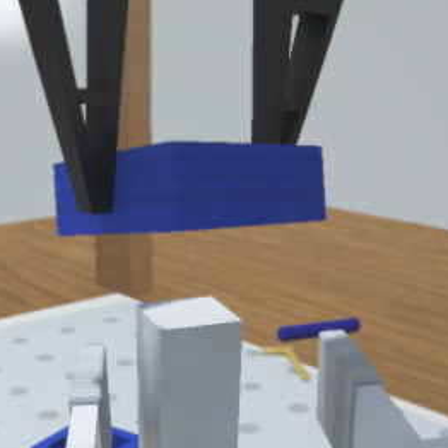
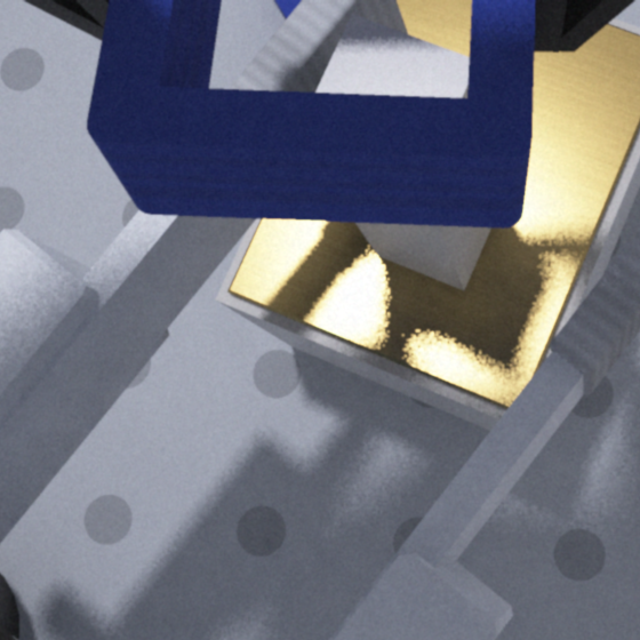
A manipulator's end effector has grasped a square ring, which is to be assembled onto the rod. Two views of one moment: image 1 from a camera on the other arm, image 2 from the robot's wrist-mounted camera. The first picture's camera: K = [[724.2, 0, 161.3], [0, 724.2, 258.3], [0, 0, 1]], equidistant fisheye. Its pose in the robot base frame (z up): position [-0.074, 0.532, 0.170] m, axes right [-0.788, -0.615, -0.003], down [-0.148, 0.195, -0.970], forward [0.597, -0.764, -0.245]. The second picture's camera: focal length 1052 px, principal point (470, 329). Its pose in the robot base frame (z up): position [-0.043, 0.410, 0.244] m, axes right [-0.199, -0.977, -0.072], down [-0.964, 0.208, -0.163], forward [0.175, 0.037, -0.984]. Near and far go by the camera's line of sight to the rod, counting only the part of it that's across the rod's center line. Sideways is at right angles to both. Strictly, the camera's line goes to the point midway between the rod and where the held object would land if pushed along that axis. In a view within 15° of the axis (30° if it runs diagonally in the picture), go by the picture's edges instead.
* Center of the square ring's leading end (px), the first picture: (190, 228)
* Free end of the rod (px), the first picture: (187, 312)
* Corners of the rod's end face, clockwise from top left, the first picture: (136, 304), (211, 296), (242, 320), (160, 330)
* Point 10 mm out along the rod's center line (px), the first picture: (187, 264)
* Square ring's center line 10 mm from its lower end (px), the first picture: (186, 176)
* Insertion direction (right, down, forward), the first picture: [0.00, 0.97, 0.24]
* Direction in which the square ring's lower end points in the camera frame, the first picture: [0.06, 1.00, 0.06]
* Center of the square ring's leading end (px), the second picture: (343, 56)
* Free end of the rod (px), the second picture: (386, 98)
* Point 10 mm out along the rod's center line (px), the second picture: (373, 64)
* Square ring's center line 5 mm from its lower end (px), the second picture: (337, 26)
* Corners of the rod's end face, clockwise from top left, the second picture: (352, 13), (478, 60), (422, 185), (295, 135)
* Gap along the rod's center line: 18.1 mm
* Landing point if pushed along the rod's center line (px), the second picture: (371, 118)
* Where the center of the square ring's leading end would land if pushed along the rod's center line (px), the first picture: (189, 317)
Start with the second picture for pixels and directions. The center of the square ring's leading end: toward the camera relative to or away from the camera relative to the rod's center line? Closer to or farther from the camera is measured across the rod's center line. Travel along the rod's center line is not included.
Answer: Toward
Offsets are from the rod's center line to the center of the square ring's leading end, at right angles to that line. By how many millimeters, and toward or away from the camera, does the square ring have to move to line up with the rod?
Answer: 1.7 mm away from the camera.
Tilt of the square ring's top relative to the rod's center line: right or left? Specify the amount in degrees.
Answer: Right, 8.2°
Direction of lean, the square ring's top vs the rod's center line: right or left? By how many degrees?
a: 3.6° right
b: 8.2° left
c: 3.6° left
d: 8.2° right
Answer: d
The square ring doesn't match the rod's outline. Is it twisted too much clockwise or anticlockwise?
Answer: anticlockwise
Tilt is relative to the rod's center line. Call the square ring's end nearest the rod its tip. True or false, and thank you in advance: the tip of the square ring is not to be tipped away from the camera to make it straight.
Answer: False
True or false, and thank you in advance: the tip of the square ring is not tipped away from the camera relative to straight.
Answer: True
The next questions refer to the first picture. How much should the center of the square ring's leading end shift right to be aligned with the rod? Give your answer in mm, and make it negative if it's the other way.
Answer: -0.4
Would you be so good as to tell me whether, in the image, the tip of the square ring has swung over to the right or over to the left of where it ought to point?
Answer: It has swung 3.7° over to the right.
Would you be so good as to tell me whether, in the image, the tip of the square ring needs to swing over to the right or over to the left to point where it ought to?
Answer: It needs to swing 3.7° over to the left.
